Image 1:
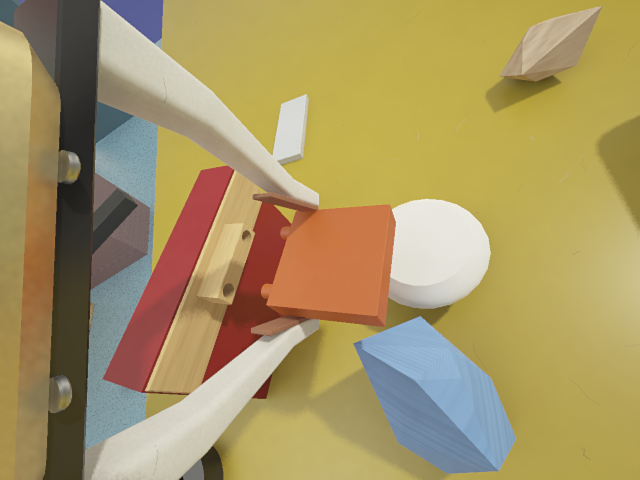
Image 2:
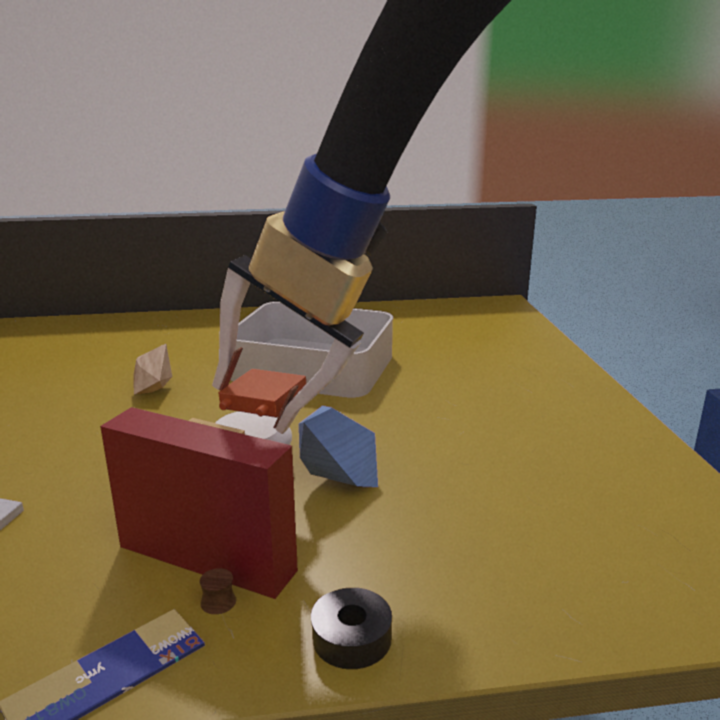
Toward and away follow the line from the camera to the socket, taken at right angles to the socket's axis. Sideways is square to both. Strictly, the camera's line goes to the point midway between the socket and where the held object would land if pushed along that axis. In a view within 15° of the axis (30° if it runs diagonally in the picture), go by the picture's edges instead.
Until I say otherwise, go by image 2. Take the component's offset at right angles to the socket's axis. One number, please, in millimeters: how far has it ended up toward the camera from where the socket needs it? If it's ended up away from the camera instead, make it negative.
+3 mm
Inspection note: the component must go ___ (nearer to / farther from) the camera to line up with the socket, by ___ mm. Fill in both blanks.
Farther from, 3 mm
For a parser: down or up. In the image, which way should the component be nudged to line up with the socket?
down
